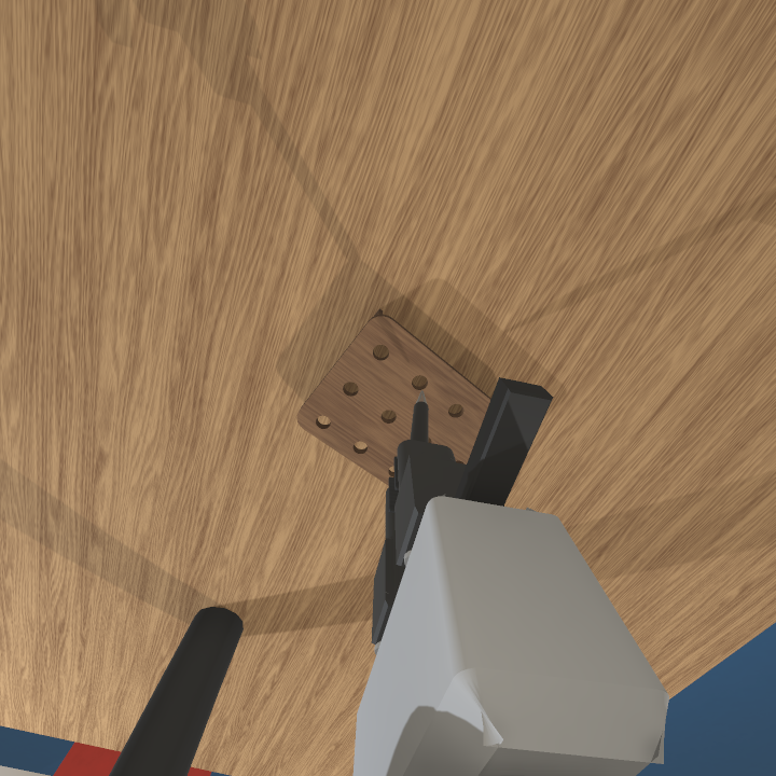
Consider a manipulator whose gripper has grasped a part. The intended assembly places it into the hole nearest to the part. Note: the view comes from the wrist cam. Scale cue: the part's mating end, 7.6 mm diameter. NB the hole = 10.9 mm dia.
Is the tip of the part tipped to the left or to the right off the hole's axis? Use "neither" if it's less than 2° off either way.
right

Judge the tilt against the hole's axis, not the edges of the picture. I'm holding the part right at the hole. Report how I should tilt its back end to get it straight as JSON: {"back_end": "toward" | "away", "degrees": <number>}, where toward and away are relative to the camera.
{"back_end": "away", "degrees": 3.2}

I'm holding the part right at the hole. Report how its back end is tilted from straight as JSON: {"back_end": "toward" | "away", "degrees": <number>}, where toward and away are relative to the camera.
{"back_end": "toward", "degrees": 3.2}

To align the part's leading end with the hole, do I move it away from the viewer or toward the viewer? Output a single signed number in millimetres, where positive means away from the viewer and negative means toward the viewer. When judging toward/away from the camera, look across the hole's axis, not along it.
-1.0
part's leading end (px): (422, 391)
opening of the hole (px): (419, 382)
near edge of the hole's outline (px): (418, 375)
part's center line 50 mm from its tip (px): (419, 427)
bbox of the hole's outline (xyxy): [411, 375, 427, 390]
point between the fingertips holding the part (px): (418, 472)
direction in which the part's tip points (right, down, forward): [0.12, -0.35, 0.93]
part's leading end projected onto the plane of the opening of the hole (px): (420, 383)
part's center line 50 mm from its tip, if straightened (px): (429, 430)
